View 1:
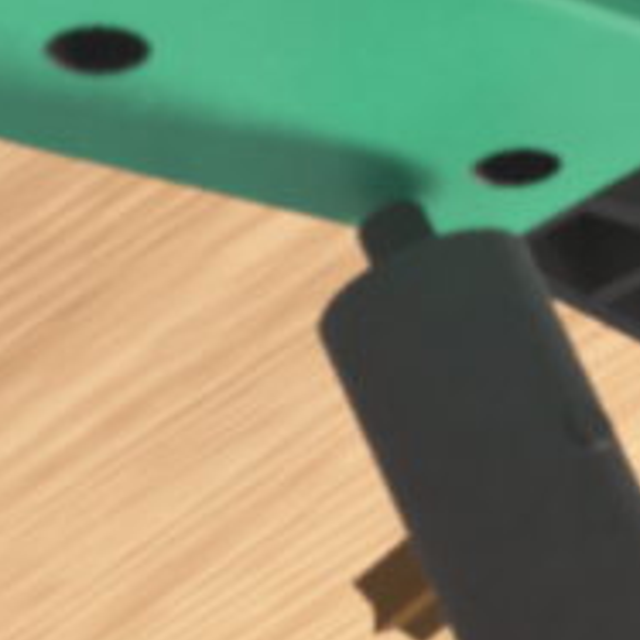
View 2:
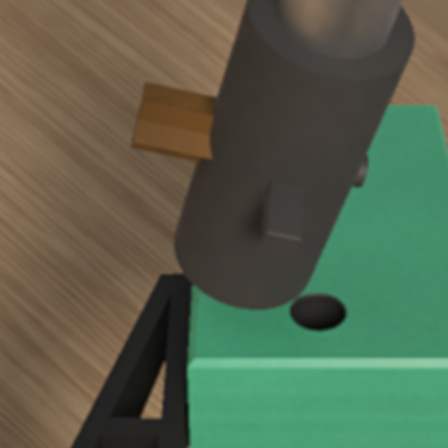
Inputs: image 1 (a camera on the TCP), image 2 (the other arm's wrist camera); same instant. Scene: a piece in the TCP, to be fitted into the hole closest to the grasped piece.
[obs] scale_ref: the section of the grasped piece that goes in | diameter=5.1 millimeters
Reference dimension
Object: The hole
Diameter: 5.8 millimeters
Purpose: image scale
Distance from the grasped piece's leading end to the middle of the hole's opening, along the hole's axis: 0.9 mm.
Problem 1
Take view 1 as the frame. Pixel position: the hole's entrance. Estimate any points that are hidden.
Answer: (516, 168)

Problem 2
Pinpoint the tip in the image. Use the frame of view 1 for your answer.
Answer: (389, 221)

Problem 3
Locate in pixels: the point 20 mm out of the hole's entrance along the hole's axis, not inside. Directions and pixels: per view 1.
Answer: (546, 451)

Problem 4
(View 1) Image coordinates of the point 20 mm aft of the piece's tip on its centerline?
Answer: (506, 472)

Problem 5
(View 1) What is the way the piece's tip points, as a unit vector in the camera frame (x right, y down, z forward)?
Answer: [-0.41, -0.86, 0.29]

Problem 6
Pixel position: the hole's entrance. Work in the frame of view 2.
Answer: (318, 311)

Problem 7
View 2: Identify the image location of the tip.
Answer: (232, 283)

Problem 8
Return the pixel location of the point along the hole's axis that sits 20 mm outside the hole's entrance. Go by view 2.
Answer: (324, 158)

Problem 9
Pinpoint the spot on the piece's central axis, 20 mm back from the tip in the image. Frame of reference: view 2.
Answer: (277, 162)

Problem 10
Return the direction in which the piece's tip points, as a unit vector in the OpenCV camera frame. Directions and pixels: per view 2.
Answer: [-0.23, 0.69, 0.69]

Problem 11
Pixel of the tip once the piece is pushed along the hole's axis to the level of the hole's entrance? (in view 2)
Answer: (232, 289)

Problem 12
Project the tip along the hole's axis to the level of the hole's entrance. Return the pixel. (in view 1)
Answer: (388, 208)

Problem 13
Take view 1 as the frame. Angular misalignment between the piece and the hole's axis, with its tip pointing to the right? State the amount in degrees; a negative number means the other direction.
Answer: -18

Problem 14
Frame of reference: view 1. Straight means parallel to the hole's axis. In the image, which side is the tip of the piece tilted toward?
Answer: Left

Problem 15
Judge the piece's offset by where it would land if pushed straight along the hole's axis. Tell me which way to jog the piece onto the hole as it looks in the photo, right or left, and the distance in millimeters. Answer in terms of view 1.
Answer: Right, 8.8 millimeters

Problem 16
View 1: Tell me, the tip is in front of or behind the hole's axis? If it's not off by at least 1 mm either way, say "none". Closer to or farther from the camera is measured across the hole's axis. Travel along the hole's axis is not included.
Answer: Behind

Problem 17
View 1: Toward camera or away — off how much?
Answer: 4.6 mm away from the camera.

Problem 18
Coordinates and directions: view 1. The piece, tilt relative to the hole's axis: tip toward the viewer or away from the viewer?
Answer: Away
